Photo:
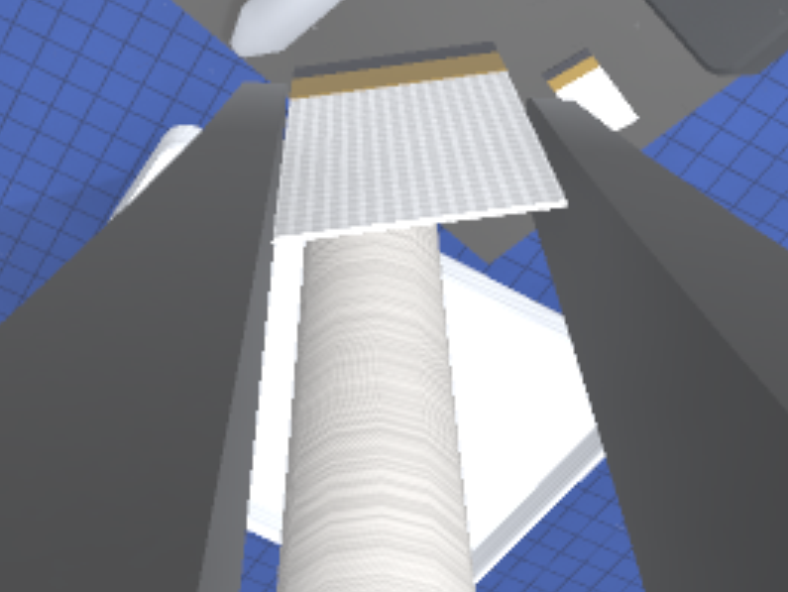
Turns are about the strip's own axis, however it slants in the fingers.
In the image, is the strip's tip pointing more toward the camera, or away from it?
away
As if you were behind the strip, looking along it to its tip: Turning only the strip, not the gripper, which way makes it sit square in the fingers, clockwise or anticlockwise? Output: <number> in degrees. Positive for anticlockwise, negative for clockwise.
-11
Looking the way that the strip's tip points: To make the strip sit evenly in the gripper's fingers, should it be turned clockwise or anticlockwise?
clockwise
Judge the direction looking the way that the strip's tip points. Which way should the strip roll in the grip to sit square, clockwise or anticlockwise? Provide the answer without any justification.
clockwise
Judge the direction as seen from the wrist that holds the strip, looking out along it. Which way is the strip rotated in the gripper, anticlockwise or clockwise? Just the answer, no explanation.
anticlockwise
